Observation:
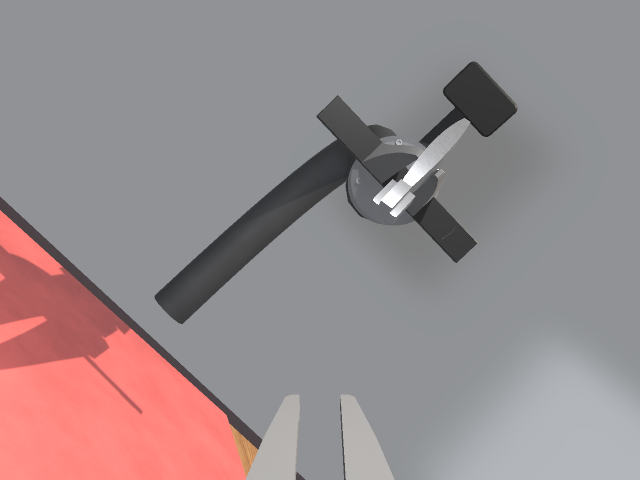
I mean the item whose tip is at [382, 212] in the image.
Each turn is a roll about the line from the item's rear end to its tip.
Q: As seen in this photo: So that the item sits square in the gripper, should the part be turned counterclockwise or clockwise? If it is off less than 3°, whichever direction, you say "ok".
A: Clockwise
